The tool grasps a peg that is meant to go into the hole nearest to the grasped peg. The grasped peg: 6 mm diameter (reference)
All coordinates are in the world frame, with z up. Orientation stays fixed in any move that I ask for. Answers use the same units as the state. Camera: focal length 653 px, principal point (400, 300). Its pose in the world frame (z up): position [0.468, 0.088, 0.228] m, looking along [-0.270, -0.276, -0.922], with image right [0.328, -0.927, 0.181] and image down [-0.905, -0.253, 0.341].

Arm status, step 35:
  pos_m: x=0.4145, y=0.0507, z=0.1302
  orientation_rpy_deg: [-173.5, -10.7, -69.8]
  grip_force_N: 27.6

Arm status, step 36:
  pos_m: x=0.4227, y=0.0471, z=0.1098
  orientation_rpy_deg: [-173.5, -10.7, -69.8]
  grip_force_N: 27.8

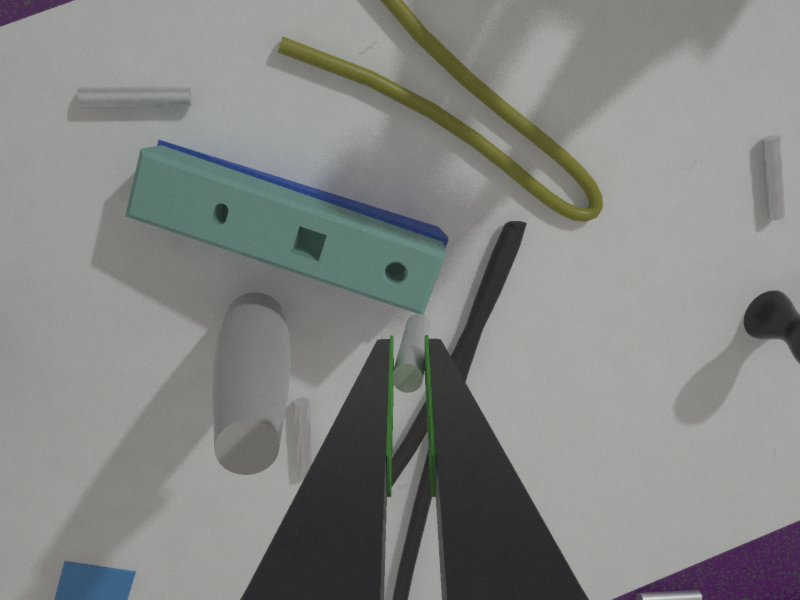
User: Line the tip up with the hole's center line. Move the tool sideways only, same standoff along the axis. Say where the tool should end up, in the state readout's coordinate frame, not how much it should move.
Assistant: x=0.4208, y=0.0528, z=0.1087

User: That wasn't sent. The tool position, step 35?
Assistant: x=0.4145, y=0.0507, z=0.1302

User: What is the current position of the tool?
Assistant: x=0.4227, y=0.0471, z=0.1098
